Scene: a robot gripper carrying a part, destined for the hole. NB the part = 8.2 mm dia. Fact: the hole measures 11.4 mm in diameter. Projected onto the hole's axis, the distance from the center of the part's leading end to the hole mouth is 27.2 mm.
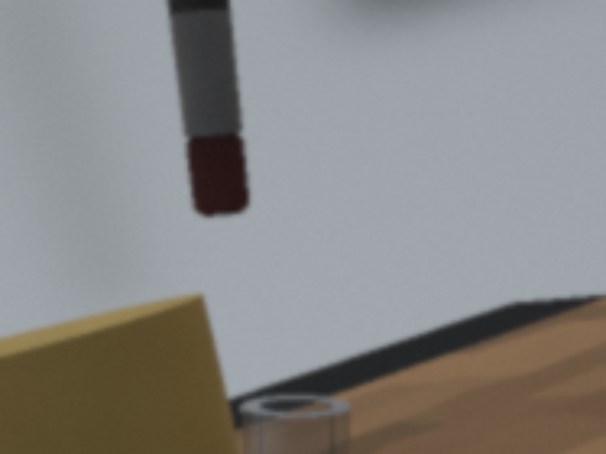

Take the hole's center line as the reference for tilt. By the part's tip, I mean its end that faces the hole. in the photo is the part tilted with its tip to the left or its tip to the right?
right
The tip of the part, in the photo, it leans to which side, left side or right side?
right
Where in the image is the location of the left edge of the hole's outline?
[259, 405]
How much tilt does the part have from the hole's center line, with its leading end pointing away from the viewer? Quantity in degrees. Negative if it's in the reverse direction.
7
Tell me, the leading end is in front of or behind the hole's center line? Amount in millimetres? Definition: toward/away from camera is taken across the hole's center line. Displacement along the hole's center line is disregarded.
Can't tell exactly from this view: probably between 6.0 mm in front and 5.0 mm behind. A closer look or another angle would help.
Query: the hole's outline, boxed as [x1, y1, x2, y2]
[259, 398, 333, 413]
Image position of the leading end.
[222, 213]
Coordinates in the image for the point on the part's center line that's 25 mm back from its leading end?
[199, 11]
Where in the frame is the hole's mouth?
[296, 405]
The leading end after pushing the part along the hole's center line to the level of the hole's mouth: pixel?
[227, 402]
